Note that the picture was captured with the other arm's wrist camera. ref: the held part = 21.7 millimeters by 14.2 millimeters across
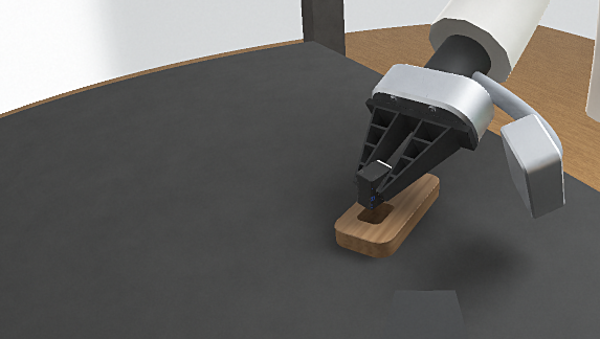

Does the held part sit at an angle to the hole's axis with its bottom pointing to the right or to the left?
left

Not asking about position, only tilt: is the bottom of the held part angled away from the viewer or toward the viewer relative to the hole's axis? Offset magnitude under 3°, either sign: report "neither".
away

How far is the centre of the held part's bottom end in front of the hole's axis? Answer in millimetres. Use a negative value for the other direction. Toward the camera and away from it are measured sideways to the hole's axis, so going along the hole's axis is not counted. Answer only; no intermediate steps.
-2

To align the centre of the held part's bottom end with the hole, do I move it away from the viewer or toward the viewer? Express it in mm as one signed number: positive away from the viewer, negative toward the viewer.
-2

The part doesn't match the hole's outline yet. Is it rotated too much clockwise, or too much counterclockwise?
It's rotated too much clockwise.

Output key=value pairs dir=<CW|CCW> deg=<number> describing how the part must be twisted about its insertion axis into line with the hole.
dir=CCW deg=13
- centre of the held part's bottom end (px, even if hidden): (373, 199)
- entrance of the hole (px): (375, 212)
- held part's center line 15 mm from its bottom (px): (374, 182)
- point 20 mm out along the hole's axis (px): (374, 187)
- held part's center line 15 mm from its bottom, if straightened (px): (372, 180)
